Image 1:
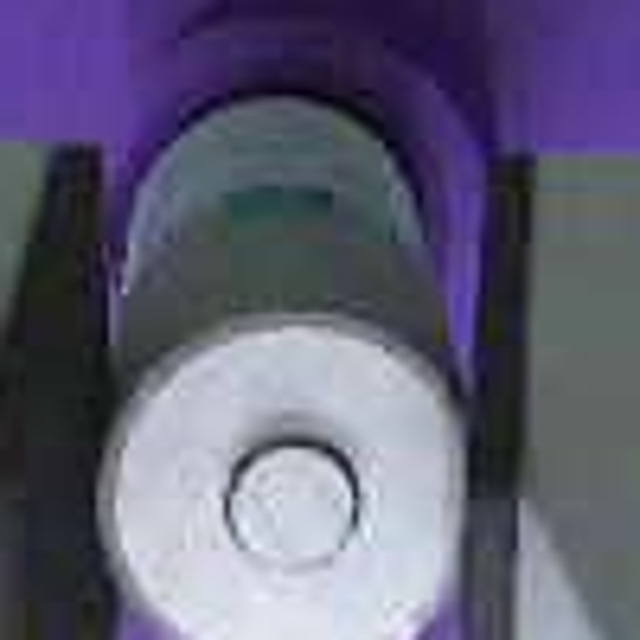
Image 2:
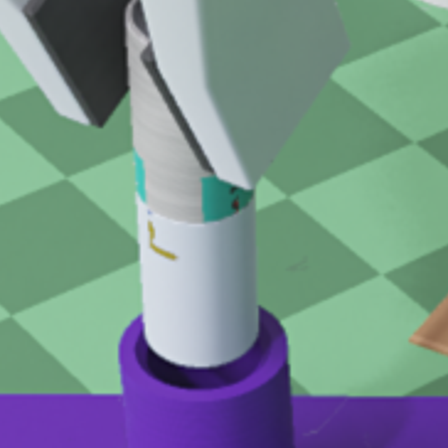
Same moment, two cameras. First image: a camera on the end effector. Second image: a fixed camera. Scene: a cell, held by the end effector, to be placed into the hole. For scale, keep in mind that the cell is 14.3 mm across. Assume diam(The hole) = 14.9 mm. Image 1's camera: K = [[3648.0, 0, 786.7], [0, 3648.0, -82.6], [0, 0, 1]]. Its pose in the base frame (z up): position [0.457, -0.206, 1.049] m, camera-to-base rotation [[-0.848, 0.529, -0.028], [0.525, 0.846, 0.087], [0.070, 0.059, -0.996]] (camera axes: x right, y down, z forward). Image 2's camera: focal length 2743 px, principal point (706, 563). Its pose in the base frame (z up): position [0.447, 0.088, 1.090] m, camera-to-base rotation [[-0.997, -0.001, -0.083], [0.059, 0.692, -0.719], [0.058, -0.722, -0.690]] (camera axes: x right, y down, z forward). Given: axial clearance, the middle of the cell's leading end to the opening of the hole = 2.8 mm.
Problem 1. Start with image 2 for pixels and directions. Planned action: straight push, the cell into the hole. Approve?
No. Swing the cell's back end 5 deg away from the viewer, pivoting on its tip. Then slide it straight in.
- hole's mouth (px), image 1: (279, 230)
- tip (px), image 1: (275, 237)
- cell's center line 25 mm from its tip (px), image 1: (282, 347)
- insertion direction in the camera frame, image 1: [-0.07, -0.06, 1.00]
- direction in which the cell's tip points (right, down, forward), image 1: [-0.15, -0.11, 0.98]
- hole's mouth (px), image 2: (203, 346)
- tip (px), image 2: (201, 329)
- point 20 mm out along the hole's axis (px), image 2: (192, 221)
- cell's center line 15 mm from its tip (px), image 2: (198, 242)
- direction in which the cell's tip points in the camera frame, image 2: [-0.11, 0.66, 0.74]
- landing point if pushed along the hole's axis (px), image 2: (203, 346)
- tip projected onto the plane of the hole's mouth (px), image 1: (278, 229)

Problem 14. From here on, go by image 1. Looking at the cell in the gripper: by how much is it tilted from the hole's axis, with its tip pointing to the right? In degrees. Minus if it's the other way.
-5
